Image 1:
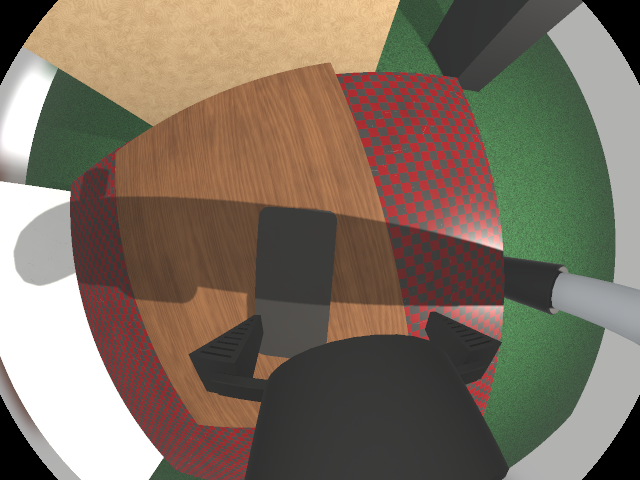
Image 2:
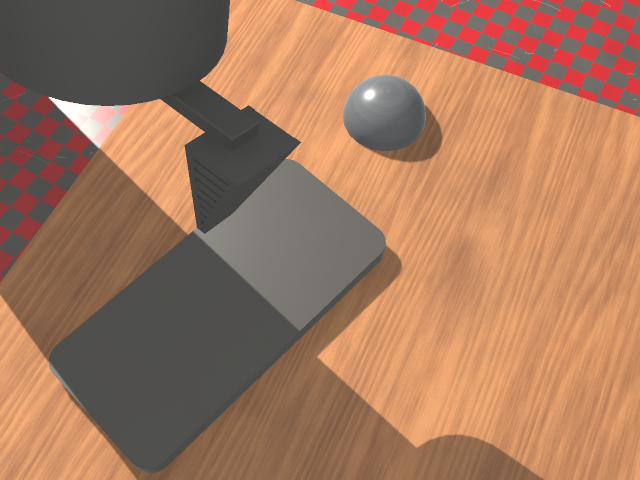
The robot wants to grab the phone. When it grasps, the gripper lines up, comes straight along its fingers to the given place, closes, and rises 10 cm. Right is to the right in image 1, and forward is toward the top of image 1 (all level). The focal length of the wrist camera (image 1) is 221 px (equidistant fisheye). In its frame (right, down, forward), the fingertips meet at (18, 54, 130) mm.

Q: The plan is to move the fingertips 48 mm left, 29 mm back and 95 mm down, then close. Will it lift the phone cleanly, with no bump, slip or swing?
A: Yes

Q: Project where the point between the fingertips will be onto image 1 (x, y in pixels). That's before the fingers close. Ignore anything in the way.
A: (292, 314)

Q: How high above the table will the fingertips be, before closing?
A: 5 mm

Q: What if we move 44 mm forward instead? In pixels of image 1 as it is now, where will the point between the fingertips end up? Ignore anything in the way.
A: (350, 257)

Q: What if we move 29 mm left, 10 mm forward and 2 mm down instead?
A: (302, 310)
